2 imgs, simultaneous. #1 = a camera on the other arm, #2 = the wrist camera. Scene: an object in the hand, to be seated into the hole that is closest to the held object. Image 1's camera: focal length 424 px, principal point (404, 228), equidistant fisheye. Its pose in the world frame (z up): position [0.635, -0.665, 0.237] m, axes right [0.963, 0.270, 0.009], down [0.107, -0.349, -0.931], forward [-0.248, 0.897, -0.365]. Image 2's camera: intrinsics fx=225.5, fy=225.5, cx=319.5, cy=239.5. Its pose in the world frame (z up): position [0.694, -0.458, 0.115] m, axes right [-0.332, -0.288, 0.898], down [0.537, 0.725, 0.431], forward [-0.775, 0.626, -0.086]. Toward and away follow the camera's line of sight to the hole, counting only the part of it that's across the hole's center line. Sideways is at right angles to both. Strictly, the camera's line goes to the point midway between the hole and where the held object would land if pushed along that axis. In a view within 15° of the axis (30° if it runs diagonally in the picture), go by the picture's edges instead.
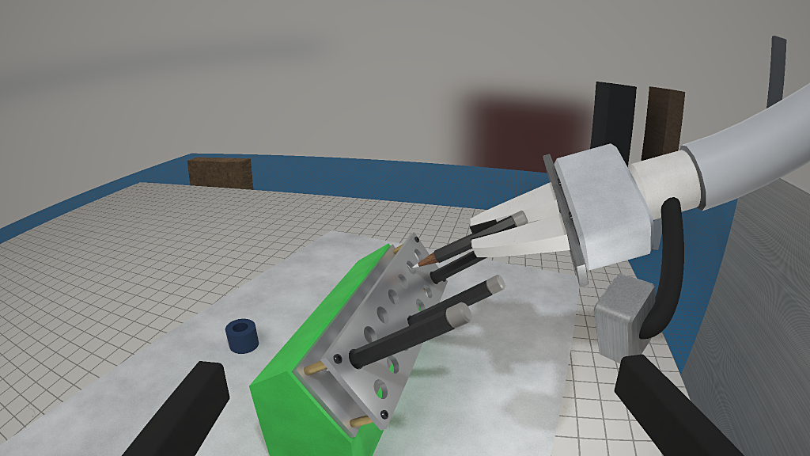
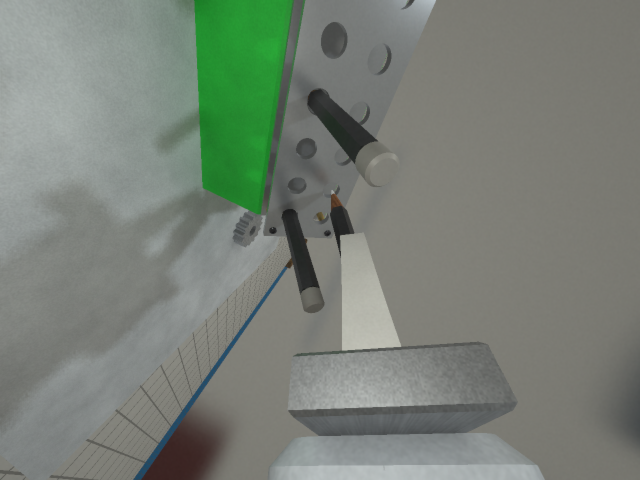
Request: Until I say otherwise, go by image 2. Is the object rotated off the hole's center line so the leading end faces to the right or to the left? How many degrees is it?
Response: Right, 8°
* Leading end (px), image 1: (412, 267)
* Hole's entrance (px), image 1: (411, 267)
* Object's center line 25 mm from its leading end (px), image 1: (442, 254)
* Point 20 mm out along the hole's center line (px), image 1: (433, 255)
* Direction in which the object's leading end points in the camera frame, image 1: [-0.86, 0.41, 0.31]
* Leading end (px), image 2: (331, 190)
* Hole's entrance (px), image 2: (331, 190)
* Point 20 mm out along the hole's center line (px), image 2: (341, 209)
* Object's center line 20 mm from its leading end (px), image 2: (338, 212)
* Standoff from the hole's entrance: 1.5 mm
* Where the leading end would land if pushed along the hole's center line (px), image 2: (331, 189)
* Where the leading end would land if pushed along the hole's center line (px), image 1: (411, 268)
